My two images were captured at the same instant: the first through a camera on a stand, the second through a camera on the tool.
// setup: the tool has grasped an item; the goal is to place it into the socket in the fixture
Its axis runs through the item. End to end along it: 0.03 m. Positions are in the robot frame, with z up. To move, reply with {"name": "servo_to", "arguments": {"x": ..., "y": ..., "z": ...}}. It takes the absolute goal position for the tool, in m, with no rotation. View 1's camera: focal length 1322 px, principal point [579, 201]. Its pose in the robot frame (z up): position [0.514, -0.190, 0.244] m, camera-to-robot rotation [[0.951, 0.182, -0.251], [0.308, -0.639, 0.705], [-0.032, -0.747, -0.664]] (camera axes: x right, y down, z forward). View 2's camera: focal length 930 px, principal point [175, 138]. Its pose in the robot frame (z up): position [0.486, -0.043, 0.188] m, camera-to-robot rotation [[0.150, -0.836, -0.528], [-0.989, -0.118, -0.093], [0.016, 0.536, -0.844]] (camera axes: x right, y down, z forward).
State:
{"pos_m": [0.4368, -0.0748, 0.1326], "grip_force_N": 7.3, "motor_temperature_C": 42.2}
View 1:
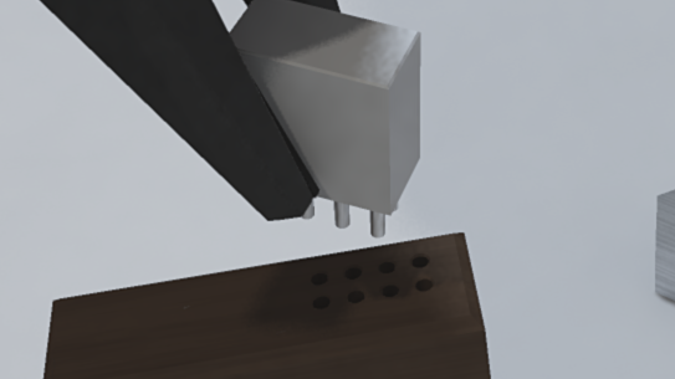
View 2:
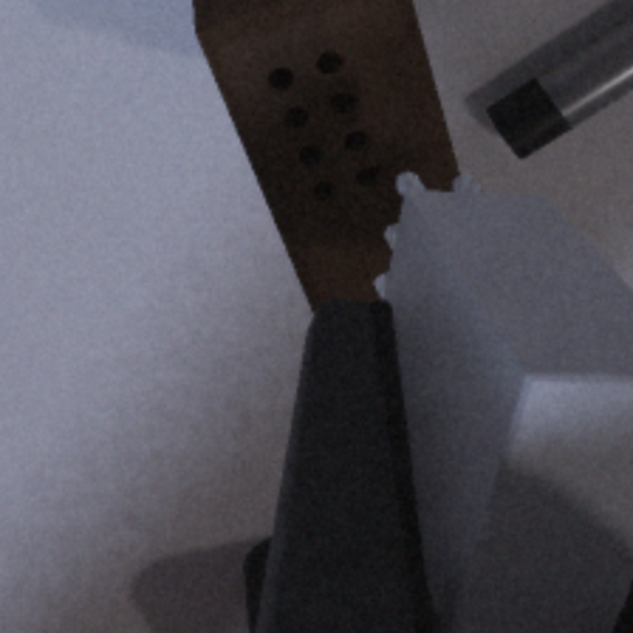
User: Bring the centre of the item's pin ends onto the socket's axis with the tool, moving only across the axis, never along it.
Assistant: {"name": "servo_to", "arguments": {"x": 0.4373, "y": -0.0694, "z": 0.1326}}

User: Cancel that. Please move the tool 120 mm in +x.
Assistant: {"name": "servo_to", "arguments": {"x": 0.5568, "y": -0.0748, "z": 0.1326}}
